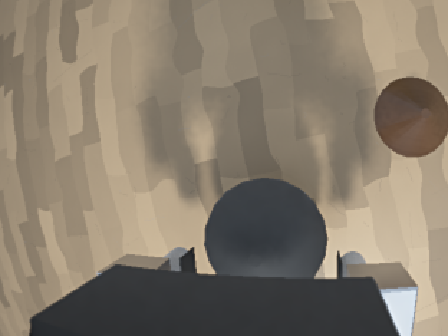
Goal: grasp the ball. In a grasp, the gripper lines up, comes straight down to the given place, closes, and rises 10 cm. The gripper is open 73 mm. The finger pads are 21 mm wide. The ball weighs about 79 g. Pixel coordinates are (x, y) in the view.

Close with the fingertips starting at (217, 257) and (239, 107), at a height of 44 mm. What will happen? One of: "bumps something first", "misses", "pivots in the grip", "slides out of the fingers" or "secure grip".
bumps something first
